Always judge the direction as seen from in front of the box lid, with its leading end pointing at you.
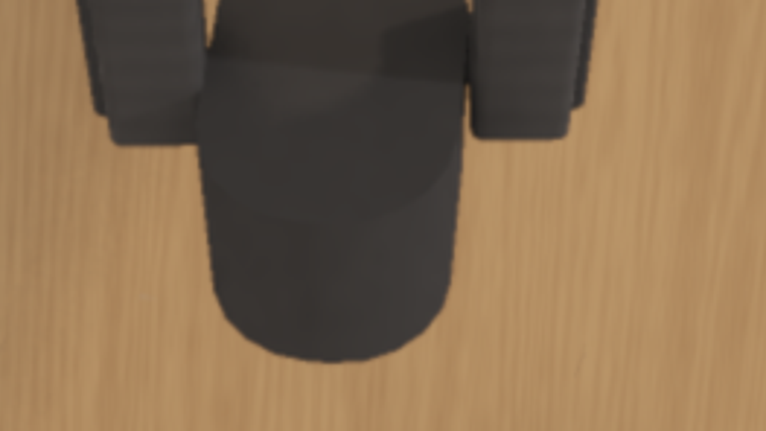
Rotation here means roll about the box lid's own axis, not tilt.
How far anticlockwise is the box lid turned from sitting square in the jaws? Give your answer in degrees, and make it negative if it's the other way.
+7
